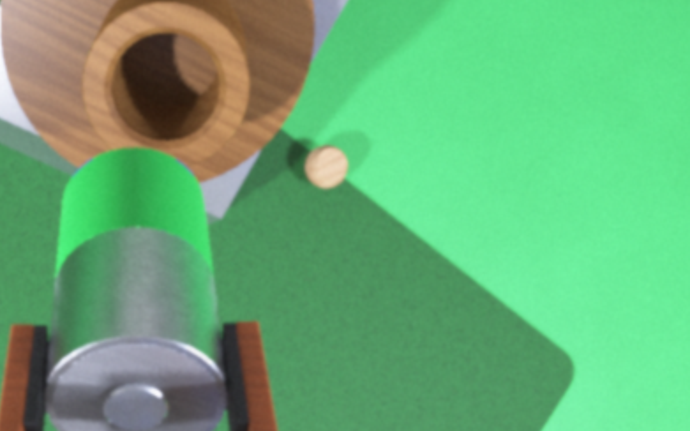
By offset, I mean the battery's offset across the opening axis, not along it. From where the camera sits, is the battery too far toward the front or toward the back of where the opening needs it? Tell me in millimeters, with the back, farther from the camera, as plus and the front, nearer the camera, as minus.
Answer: +3.9 mm
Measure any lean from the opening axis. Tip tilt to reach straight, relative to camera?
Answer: 8° away from the camera.
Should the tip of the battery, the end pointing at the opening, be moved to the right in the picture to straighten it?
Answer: Yes
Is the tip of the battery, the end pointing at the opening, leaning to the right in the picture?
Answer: No
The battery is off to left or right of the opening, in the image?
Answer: Left
